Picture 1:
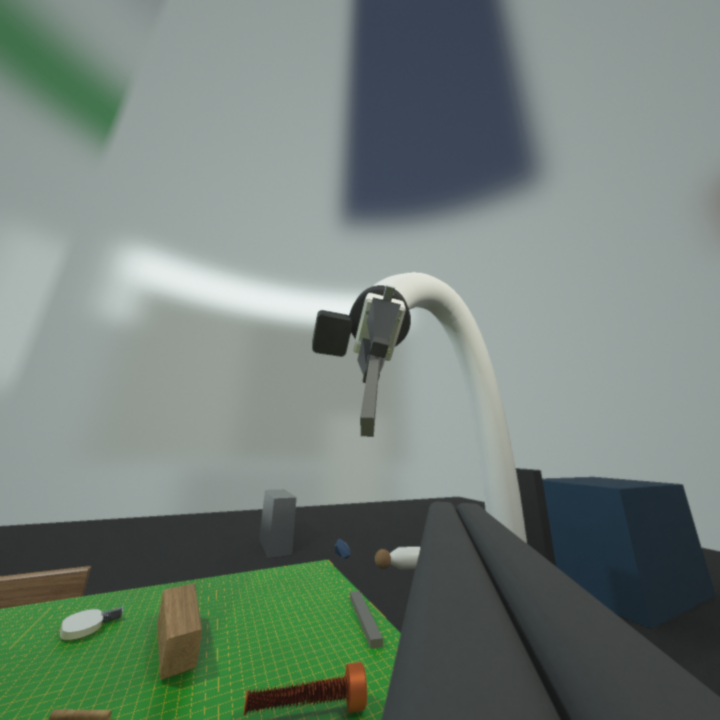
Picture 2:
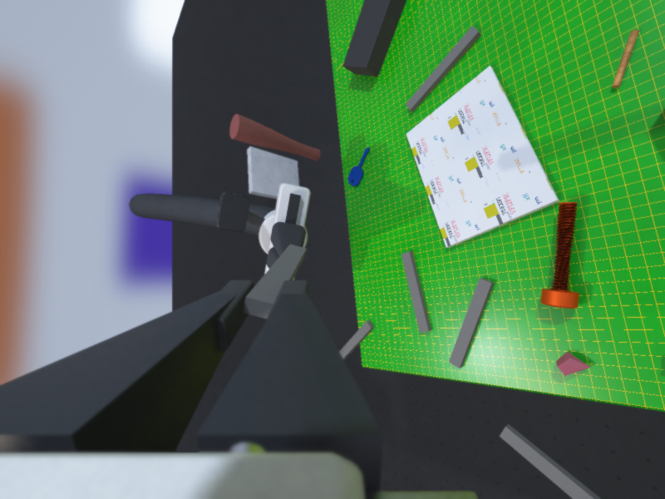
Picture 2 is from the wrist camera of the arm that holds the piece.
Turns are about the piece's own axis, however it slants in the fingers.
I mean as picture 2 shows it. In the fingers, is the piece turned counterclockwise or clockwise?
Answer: clockwise
